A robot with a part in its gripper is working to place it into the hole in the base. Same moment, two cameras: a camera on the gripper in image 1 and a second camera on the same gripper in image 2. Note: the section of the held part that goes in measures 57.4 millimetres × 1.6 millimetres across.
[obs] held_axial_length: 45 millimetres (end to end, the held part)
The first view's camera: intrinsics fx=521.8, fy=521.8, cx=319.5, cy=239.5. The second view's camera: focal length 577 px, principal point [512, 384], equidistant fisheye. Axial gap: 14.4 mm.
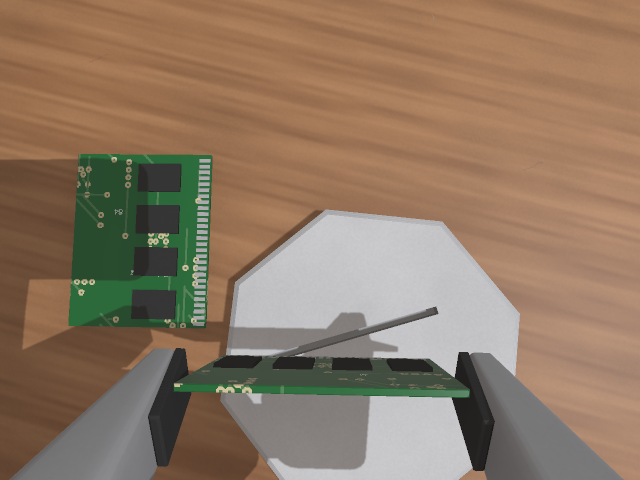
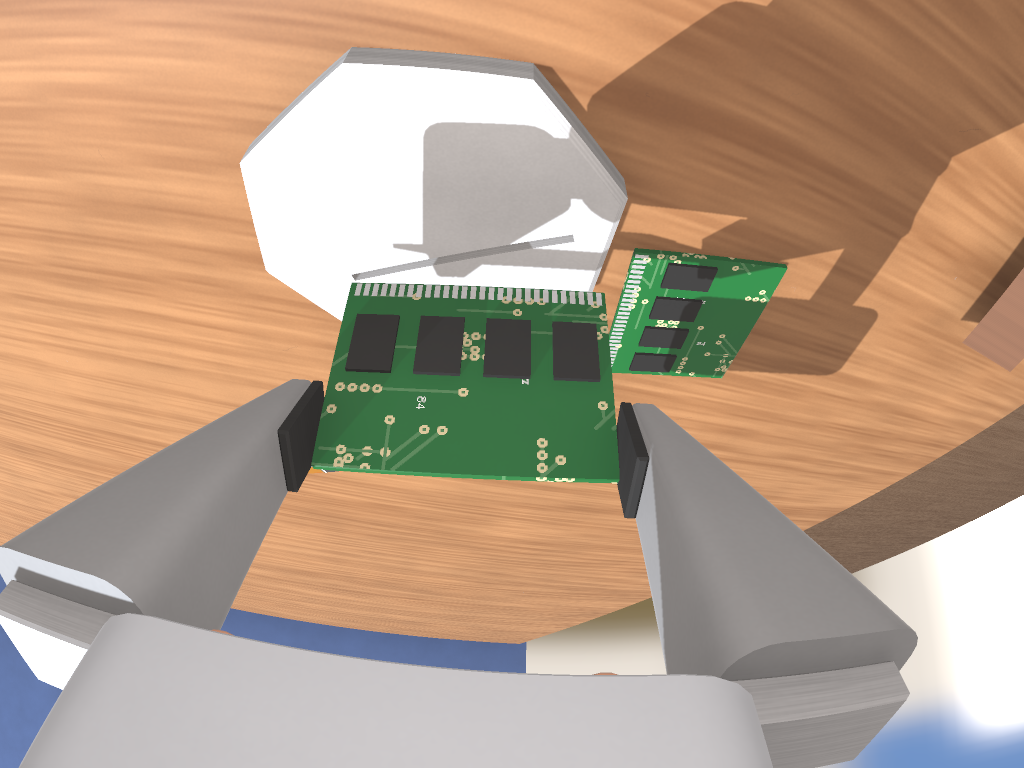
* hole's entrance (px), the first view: [346, 336]
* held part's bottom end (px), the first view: [325, 359]
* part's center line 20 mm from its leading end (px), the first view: [323, 370]
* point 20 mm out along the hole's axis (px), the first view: [347, 343]
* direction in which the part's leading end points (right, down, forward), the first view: [0.04, 0.09, 0.99]
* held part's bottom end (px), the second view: [477, 287]
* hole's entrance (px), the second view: [457, 257]
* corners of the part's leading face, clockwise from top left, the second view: [355, 282], [600, 291], [599, 296], [356, 286]
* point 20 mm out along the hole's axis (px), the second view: [449, 320]
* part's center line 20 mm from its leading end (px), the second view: [471, 361]
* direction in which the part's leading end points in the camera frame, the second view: [0.02, -0.85, 0.53]
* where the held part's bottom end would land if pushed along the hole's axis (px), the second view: [480, 243]
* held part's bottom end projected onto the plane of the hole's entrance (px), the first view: [327, 353]

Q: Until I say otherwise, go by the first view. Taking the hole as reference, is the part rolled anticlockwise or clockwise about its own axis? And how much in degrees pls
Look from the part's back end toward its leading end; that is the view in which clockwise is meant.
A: 17° clockwise

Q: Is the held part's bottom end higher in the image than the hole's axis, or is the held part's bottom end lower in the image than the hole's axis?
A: lower

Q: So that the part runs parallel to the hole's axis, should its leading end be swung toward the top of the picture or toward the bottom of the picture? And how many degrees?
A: 0°

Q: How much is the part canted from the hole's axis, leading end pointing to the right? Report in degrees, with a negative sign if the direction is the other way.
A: 0

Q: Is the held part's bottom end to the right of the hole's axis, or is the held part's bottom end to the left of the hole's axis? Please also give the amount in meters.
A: 0.0059 m left

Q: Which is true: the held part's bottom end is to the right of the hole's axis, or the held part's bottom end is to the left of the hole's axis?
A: left
